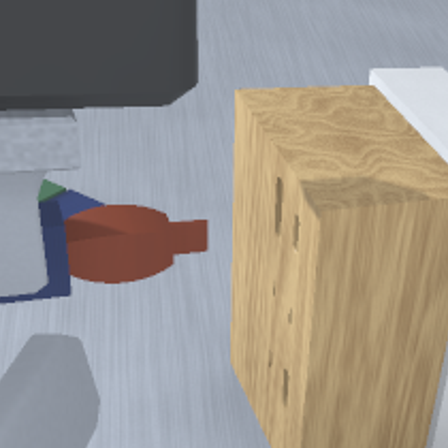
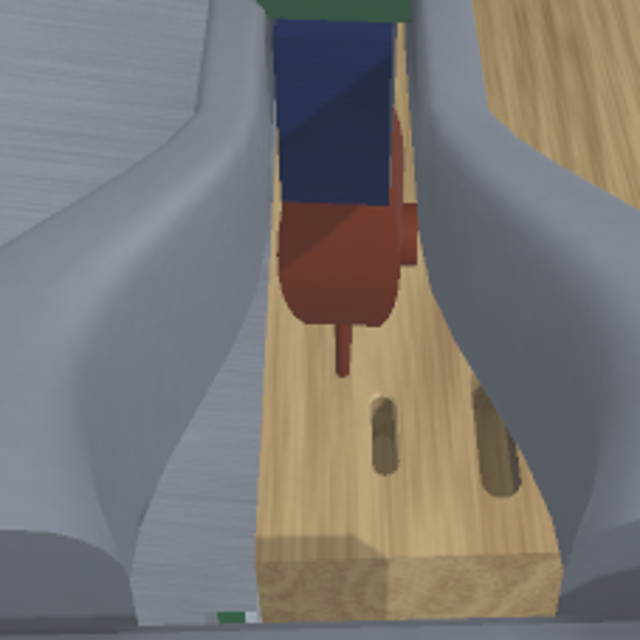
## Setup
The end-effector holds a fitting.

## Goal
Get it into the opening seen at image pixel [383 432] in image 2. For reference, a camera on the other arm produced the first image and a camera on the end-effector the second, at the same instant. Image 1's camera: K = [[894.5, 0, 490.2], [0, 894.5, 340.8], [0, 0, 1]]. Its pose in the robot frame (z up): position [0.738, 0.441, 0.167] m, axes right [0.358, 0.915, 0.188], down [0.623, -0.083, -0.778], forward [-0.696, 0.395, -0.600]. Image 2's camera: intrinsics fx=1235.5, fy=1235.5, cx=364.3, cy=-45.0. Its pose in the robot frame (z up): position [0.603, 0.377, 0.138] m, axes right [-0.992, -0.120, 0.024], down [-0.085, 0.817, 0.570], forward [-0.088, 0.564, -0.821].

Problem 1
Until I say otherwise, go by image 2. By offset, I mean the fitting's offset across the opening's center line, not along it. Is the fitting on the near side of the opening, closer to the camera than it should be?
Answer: Yes
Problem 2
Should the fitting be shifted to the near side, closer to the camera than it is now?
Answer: No
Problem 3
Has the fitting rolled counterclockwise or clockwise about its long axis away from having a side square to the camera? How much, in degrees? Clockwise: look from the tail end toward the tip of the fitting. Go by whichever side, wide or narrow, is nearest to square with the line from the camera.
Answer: clockwise, 4.4°
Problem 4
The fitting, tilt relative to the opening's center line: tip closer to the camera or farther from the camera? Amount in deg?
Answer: farther, 0.2°
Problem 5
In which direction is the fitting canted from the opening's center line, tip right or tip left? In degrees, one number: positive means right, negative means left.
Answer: -1.2
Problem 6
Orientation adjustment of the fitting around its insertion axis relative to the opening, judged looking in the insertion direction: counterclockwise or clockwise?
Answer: counterclockwise
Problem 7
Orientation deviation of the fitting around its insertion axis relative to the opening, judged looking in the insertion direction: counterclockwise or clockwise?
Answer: clockwise
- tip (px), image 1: [207, 235]
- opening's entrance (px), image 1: [295, 234]
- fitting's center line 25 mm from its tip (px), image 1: [58, 249]
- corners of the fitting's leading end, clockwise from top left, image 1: [206, 218], [208, 221], [207, 252], [205, 248]
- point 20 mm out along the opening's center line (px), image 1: [193, 245]
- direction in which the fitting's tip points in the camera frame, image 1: [0.87, -0.15, 0.48]
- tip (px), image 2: [345, 342]
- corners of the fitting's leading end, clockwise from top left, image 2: [341, 307], [354, 308], [349, 379], [335, 378]
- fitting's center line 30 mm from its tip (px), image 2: [341, 58]
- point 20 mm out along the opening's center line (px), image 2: [380, 288]
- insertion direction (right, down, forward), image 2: [0.02, 0.82, 0.57]
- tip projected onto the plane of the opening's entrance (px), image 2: [350, 472]
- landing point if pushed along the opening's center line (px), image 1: [302, 224]
